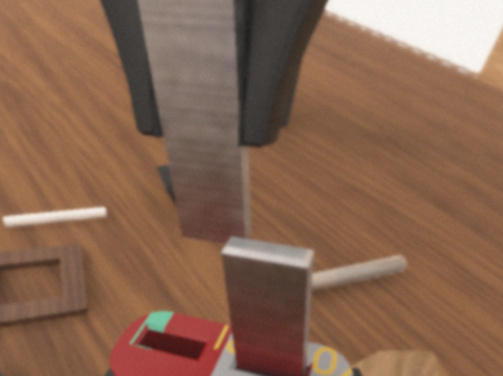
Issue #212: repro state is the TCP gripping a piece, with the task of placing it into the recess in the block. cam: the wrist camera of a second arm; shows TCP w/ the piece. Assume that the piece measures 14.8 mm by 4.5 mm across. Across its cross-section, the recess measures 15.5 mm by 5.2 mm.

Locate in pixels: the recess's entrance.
x=171, y=341
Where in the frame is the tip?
x=217, y=238
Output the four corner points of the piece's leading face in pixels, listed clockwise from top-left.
x=192, y=230, x=246, y=239, x=243, y=247, x=187, y=237
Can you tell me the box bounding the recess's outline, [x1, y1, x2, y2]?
[136, 326, 206, 357]
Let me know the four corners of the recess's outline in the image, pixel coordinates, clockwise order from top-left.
x=148, y=326, x=206, y=340, x=197, y=357, x=136, y=342
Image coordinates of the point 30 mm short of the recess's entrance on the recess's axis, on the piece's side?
x=141, y=238
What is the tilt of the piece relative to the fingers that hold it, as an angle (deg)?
21
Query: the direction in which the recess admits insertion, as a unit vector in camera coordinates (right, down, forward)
[0.03, 0.75, 0.66]
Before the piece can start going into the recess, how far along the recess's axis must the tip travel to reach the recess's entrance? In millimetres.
19.8 mm
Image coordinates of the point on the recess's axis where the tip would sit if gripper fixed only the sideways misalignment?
x=153, y=279
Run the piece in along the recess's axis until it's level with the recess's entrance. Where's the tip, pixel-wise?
x=225, y=300
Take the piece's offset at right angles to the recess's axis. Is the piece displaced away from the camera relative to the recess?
Yes
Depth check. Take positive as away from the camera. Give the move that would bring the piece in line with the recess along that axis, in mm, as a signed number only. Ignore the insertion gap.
-9.5
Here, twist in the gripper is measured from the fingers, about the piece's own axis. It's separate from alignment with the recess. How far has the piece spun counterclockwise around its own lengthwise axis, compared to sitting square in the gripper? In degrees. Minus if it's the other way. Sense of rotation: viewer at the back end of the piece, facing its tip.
2
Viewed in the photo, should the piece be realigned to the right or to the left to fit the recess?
Left
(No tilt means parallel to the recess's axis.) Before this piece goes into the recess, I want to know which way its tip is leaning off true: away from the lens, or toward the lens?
Away from the lens
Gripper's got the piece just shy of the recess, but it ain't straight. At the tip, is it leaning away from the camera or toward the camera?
Away
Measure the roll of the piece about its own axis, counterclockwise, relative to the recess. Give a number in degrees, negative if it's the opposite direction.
2
